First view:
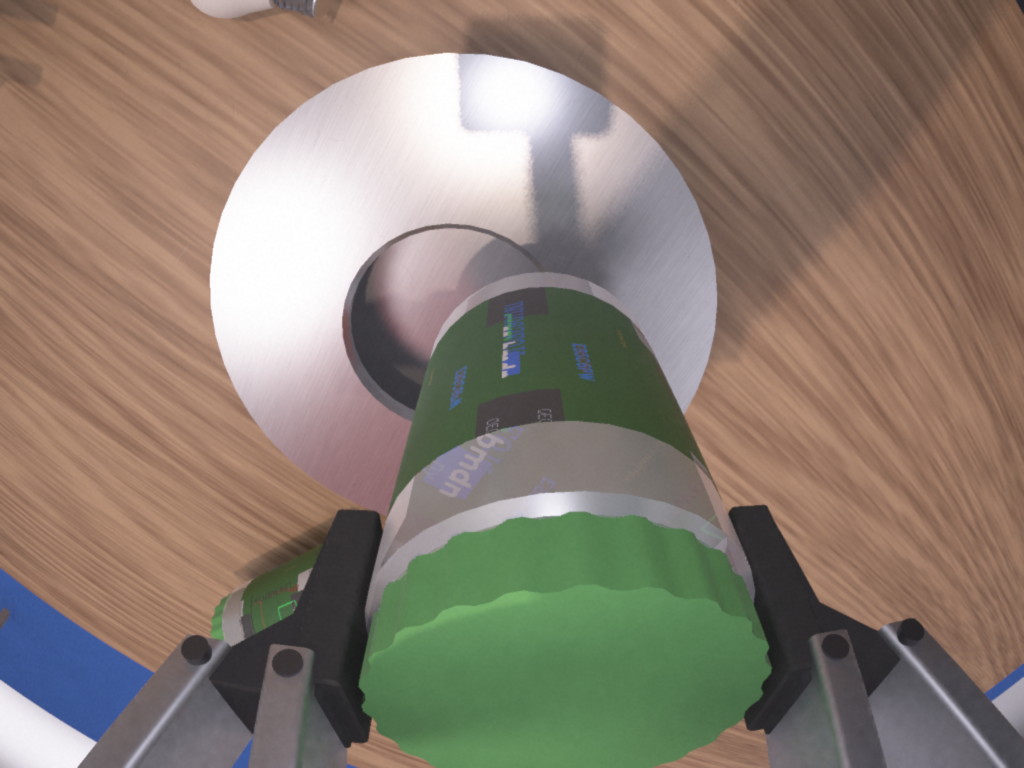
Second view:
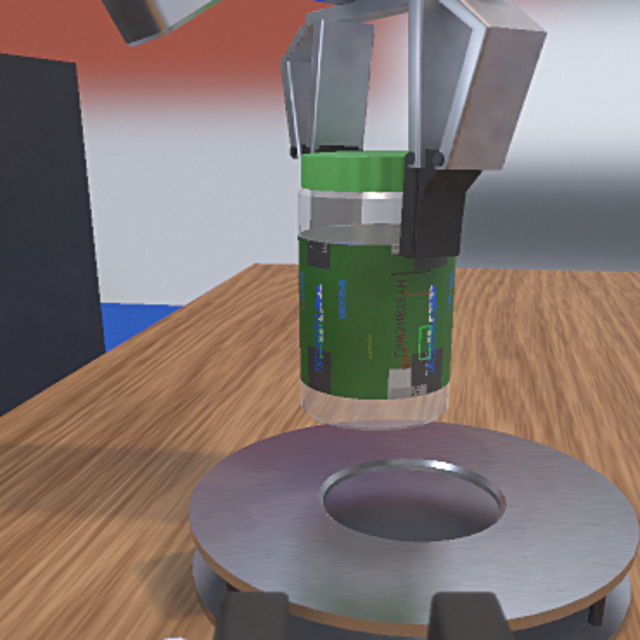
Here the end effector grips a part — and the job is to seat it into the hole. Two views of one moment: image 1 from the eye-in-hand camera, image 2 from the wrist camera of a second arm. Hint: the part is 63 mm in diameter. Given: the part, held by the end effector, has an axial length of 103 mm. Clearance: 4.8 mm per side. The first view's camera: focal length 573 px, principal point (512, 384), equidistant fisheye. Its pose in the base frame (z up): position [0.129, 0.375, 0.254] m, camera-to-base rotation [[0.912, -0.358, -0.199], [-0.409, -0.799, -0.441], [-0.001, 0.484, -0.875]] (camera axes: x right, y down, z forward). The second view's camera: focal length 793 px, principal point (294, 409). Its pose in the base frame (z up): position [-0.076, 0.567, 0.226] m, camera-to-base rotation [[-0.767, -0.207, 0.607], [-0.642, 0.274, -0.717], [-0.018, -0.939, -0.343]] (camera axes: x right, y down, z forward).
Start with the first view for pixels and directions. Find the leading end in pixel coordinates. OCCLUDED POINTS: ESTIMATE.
(540, 375)
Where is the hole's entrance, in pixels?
(452, 335)
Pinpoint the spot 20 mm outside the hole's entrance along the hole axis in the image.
(446, 362)
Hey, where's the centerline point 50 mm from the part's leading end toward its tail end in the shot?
(550, 488)
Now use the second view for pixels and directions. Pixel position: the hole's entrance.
(410, 495)
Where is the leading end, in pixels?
(373, 405)
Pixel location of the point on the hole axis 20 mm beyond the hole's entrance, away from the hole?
(412, 451)
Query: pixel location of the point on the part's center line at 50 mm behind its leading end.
(375, 290)
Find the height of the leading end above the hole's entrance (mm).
30.9 mm
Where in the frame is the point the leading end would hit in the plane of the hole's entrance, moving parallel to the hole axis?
(372, 471)
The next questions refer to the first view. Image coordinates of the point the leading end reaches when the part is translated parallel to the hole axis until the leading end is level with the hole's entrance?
(536, 331)
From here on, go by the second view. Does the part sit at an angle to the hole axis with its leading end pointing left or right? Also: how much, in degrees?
0°
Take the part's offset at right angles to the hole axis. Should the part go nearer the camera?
Yes
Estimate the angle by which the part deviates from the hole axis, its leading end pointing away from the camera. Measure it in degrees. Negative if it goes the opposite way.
0
